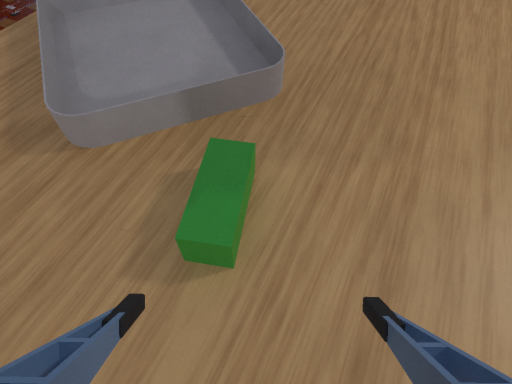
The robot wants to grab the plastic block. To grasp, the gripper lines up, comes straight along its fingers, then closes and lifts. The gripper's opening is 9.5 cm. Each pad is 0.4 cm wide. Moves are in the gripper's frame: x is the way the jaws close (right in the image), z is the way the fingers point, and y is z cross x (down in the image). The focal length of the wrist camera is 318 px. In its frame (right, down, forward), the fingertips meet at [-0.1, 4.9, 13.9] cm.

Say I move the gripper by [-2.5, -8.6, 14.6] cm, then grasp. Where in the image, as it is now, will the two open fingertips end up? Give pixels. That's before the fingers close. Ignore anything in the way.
[173, 135] and [282, 137]

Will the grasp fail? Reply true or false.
true

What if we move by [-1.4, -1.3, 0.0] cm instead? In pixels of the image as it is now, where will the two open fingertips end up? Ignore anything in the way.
[111, 271] and [330, 273]

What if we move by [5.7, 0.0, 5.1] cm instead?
[270, 266] and [429, 269]

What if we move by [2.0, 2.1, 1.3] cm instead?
[195, 332] and [392, 334]

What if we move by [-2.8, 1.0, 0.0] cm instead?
[81, 322] and [297, 325]

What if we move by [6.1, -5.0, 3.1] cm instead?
[280, 185] and [461, 188]

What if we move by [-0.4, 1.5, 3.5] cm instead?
[160, 300] and [331, 302]

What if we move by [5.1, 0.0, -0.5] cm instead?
[261, 307] and [485, 310]
